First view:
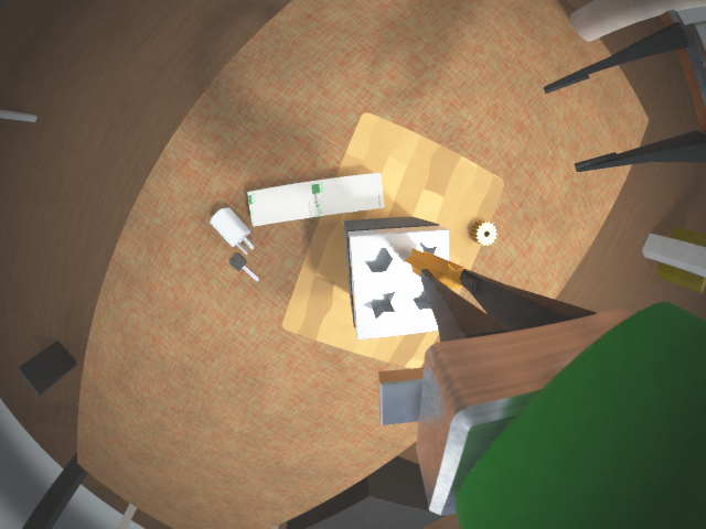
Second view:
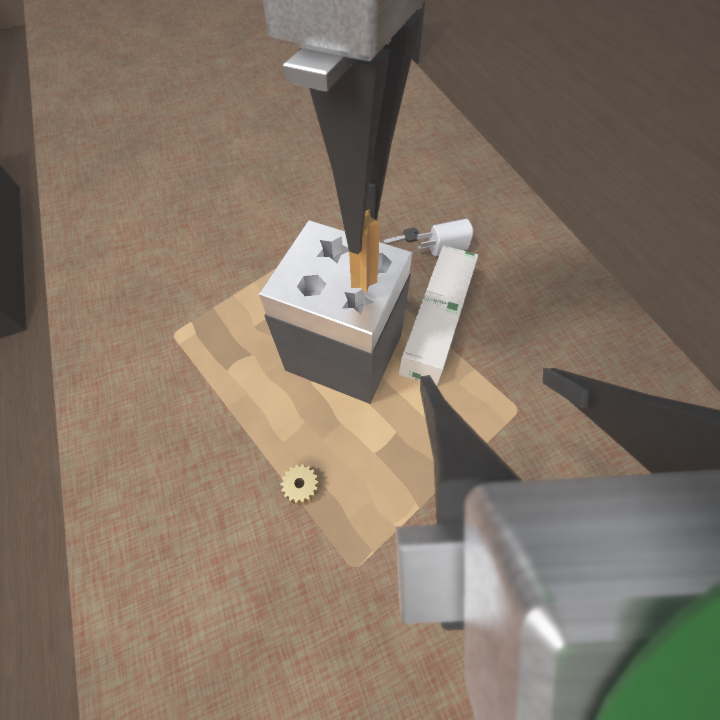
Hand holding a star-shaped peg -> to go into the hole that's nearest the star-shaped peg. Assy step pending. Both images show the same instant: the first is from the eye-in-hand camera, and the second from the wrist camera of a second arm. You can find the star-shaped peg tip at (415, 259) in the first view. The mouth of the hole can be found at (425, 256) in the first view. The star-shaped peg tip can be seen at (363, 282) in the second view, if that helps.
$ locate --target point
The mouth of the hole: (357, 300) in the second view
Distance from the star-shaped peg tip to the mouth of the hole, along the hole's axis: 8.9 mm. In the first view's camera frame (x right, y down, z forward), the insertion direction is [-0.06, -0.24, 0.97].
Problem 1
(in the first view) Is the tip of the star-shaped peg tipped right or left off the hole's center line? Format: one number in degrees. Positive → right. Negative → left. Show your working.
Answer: Tip at (415, 259)
50 mm back along its center line: (442, 273)
If it were straight, that would be at (436, 276)
The difference has a component of 5.9 px right
At about 1.46 px/mm, that's 5.9 / 1.46 = 4.0 mm
Its rear end leans asin(4.0 / 50) = 5° that way, so its tip points left
So: -5
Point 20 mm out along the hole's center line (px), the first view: (433, 261)
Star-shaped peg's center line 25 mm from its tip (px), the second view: (363, 261)
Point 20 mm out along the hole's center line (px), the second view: (356, 283)
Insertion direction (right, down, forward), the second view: [0.01, 0.46, 0.89]
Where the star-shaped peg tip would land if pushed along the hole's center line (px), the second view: (363, 290)
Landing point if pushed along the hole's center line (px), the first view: (412, 256)
